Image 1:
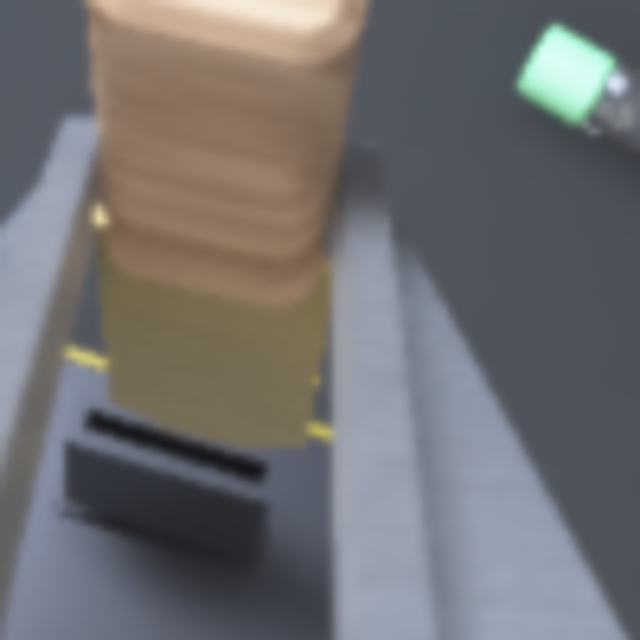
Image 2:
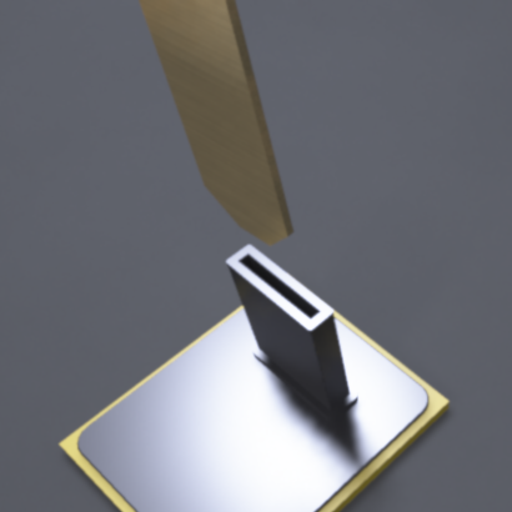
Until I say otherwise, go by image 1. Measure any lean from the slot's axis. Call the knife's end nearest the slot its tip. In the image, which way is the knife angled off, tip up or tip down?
Tip down
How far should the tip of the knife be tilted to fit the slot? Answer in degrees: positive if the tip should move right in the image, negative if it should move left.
-3°
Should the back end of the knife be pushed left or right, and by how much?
Right, 3°
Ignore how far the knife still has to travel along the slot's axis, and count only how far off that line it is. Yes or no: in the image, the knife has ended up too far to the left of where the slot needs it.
No
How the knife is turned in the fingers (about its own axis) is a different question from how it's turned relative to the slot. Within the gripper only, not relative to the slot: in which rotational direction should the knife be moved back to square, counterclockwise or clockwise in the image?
Counterclockwise
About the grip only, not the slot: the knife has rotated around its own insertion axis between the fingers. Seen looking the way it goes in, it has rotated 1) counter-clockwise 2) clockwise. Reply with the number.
2
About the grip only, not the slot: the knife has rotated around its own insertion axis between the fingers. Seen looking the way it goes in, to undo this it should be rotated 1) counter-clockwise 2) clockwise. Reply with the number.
1
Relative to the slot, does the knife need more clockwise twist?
Yes.
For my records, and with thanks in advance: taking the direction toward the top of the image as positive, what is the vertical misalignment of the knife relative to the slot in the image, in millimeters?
-5.3 mm
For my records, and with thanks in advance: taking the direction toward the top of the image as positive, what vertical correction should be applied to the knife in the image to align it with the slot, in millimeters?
+5.3 mm
